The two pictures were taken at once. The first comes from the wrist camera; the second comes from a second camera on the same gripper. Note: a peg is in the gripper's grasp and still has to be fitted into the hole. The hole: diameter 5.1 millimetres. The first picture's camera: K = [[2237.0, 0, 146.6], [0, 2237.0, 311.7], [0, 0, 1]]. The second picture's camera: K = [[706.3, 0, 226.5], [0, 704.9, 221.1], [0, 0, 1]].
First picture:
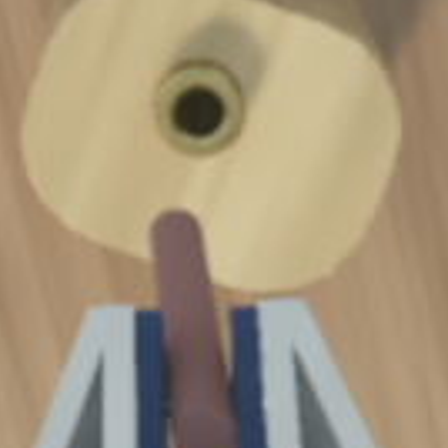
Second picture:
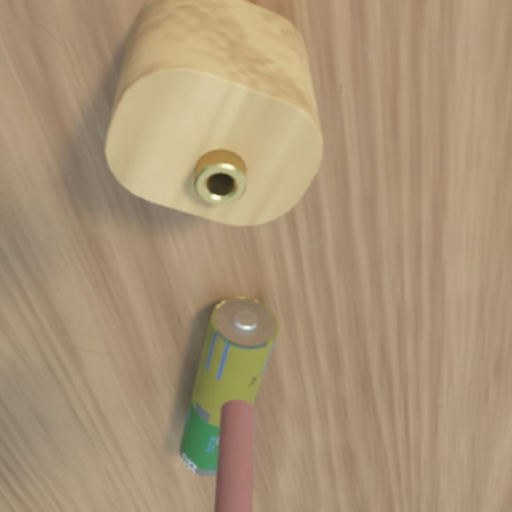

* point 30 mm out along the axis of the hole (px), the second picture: (219, 319)
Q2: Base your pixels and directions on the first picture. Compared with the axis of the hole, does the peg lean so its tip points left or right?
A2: left
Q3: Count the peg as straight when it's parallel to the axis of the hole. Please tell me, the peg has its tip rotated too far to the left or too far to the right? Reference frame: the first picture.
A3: Too far to the left.
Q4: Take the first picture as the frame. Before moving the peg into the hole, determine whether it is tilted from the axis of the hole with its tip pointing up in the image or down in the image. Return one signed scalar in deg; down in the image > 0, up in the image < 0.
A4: -5
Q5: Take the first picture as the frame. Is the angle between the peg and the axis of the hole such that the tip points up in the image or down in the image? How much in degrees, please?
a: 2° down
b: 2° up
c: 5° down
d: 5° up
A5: d
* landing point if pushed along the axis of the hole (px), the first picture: (173, 102)
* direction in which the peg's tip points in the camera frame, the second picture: [0.05, -0.59, 0.81]
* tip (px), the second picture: (237, 410)
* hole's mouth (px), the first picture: (199, 114)
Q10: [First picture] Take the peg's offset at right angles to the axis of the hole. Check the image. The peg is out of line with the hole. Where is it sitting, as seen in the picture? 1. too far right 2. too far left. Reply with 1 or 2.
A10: 2
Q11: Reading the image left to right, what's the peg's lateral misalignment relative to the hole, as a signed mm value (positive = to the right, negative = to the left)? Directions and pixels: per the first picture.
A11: -2.5 mm
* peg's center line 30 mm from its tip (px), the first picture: (200, 400)
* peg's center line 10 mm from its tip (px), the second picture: (234, 480)
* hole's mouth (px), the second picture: (220, 186)
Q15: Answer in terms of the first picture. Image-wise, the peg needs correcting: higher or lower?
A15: Lower
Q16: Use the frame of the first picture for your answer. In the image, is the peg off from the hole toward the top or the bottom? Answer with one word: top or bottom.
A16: top
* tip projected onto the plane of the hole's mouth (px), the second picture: (234, 192)
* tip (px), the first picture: (175, 233)
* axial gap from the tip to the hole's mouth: 44.0 mm
